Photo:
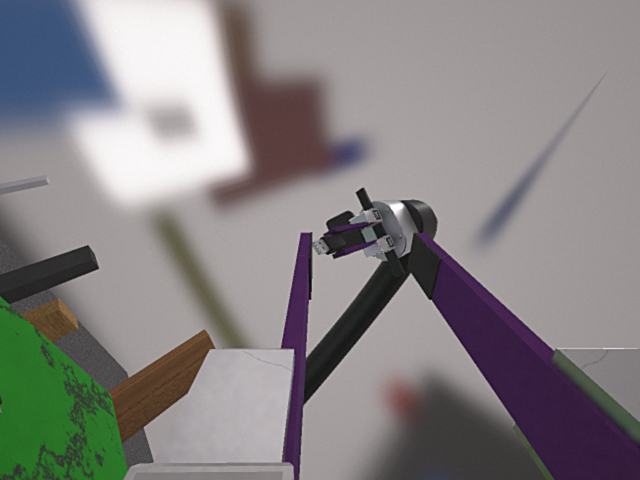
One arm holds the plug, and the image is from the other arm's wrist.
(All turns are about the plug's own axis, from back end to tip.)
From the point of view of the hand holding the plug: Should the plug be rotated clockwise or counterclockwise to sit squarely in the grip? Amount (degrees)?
counterclockwise, 16 degrees

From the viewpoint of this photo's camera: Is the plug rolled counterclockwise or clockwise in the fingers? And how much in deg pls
counterclockwise, 16 degrees
